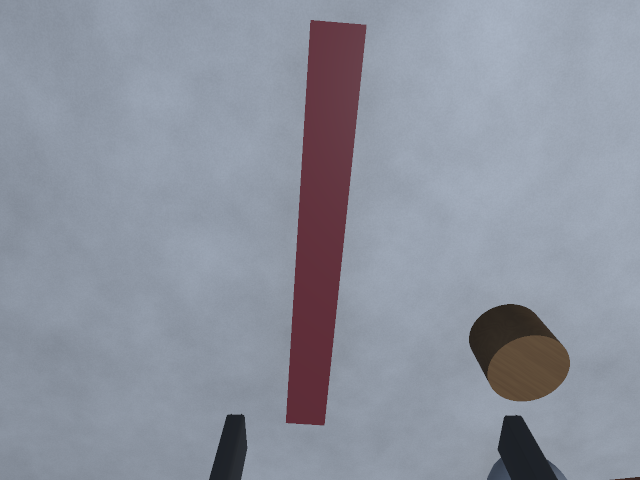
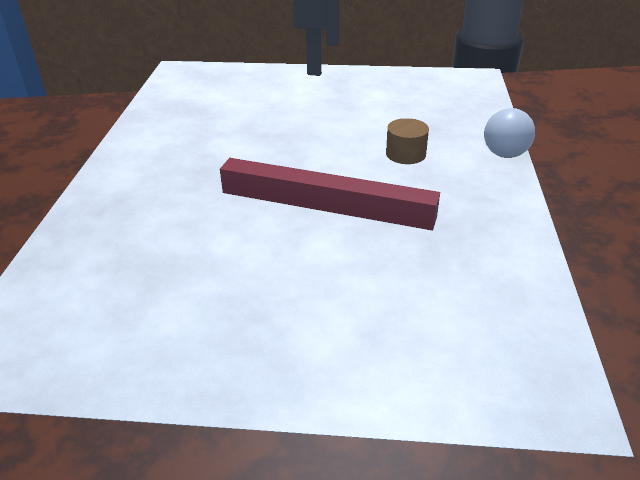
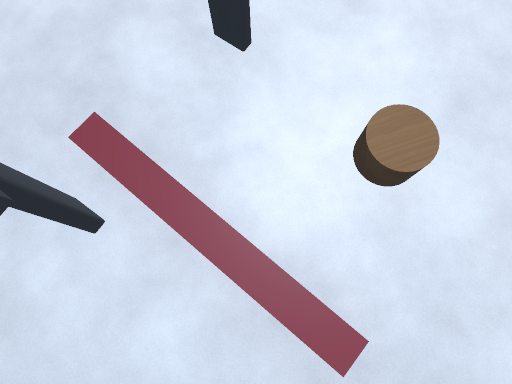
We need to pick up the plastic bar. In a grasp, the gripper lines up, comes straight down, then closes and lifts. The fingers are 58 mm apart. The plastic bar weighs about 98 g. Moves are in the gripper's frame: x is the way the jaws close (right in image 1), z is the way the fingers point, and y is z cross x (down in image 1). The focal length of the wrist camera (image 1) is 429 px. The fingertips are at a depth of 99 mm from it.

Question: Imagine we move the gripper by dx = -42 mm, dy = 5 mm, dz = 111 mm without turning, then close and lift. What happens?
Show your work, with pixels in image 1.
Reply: Open fingertips: (198, 254) and (320, 254)
Their height above the table: 19 mm
Way in: a finger hits the plastic bar at (327, 268).
Answer: A finger hits the plastic bar on the way in.

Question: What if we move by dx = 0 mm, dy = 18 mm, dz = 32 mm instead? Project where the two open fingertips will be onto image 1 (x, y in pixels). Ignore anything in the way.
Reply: (267, 393) and (451, 394)
